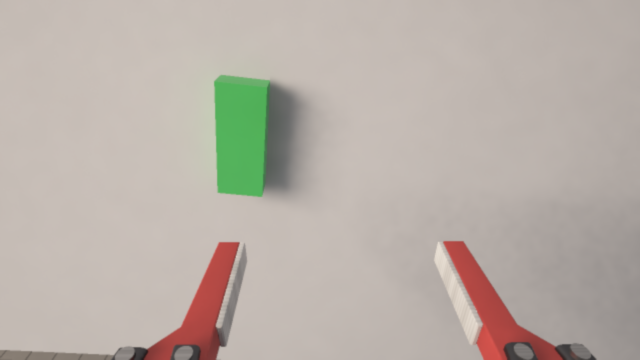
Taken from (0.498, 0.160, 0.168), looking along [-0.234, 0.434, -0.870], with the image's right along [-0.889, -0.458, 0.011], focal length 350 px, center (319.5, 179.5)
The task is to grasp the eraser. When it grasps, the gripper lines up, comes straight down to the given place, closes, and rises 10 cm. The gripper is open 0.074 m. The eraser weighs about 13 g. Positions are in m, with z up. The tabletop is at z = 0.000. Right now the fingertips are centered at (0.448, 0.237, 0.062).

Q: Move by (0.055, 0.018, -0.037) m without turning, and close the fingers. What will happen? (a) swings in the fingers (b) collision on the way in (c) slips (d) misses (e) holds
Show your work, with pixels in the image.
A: Open fingertips: (136, 183) and (294, 182)
Their height above the table: 0.025 m
Way in: clear.
Between the pads: nothing. They close 0.012 m short of it.
Answer: d
